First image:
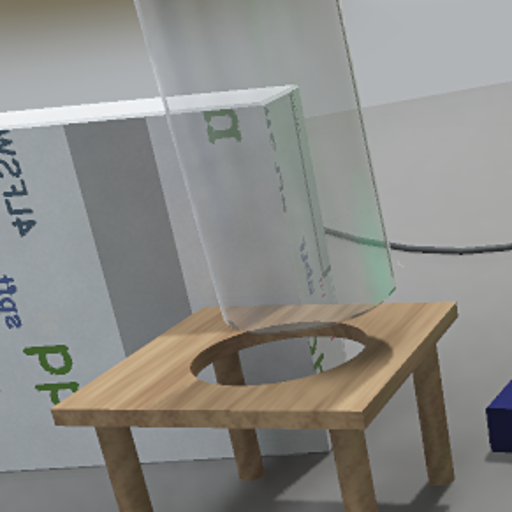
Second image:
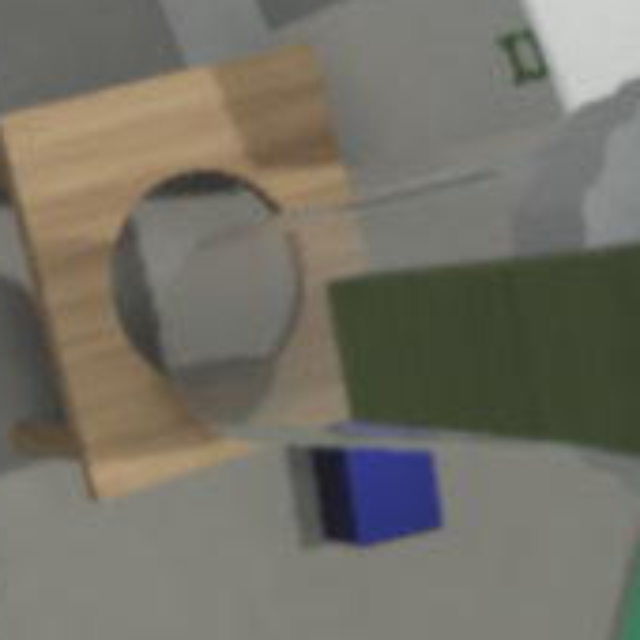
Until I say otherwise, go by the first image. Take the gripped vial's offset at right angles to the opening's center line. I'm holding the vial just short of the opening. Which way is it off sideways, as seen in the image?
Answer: Right.
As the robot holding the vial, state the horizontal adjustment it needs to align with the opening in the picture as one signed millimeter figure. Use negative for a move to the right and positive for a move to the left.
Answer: +6.4 mm
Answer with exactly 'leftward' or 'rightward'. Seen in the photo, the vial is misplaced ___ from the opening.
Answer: rightward
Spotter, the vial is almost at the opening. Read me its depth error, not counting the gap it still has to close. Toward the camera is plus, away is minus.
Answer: +3.8 mm
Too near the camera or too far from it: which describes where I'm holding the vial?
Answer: Too near the camera.
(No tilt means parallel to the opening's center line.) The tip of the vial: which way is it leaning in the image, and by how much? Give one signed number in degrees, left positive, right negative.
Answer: -3°
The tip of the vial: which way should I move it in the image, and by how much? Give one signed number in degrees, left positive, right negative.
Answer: 3°
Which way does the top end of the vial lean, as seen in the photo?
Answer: Left
